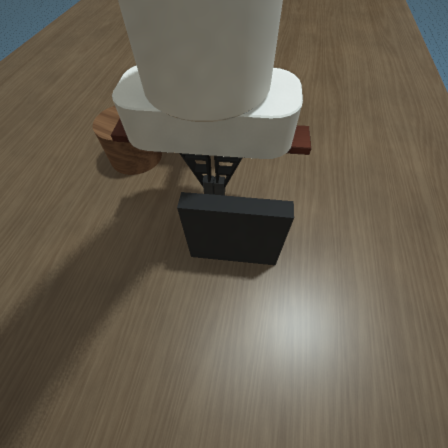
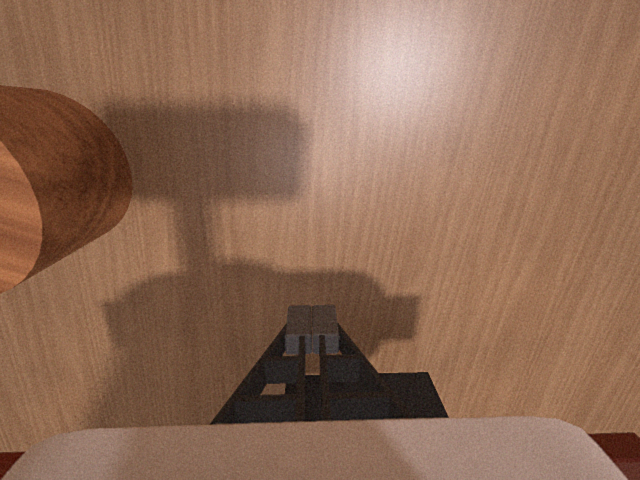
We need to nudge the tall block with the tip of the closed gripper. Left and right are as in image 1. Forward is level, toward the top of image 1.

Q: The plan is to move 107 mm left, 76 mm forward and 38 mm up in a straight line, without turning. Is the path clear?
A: No.
